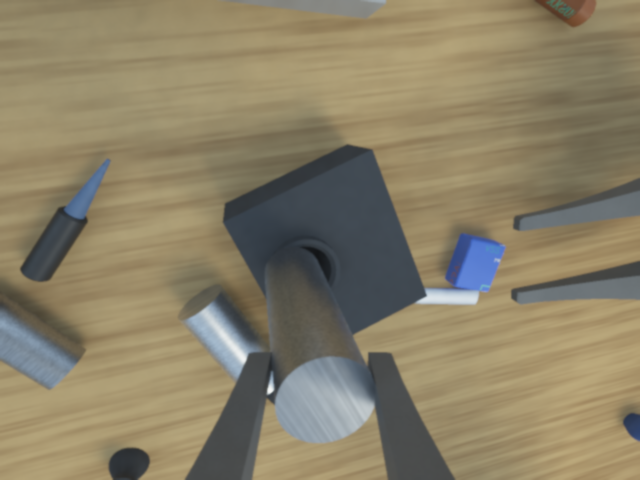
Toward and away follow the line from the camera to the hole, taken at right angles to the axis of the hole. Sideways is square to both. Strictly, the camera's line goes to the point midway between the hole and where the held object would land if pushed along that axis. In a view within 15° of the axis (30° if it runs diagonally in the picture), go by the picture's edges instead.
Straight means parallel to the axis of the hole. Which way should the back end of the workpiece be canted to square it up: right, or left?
It should be canted right.

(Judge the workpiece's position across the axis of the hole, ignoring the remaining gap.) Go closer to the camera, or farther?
Farther.

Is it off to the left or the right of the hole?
left

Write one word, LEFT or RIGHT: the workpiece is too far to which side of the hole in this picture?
LEFT

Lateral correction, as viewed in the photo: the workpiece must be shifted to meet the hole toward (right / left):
Right
